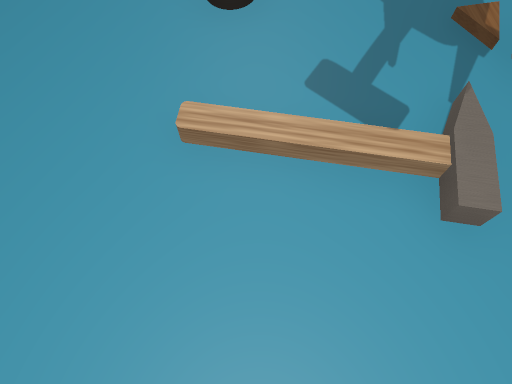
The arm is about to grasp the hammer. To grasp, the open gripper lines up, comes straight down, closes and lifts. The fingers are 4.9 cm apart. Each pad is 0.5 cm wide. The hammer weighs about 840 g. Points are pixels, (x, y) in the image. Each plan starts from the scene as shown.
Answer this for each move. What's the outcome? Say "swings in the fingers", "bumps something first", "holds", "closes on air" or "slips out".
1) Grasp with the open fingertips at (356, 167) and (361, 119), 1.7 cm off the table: swings in the fingers
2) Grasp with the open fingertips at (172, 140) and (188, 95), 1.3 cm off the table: slips out
